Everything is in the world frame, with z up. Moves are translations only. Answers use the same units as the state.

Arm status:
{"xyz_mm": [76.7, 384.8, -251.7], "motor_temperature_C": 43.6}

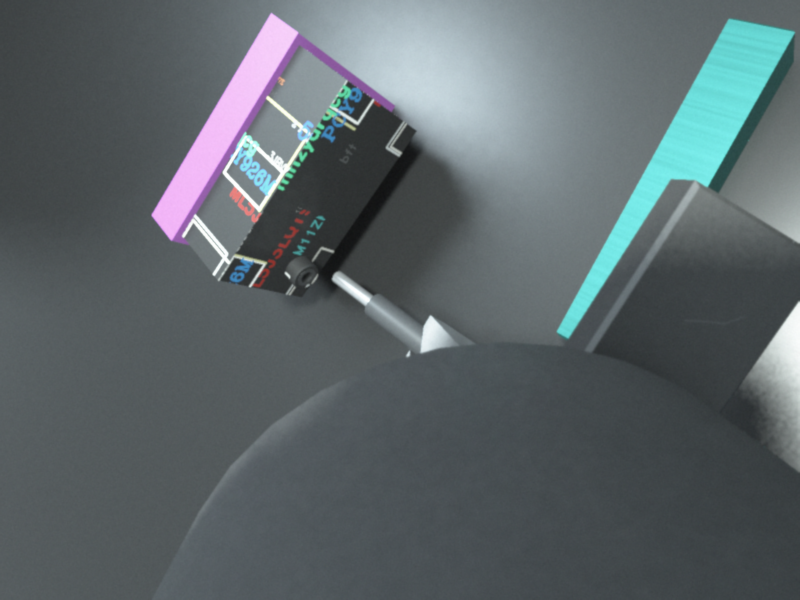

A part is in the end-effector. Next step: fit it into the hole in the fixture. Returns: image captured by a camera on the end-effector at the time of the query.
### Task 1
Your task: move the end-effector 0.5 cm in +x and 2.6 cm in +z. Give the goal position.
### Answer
[81.7, 384.8, -225.7]
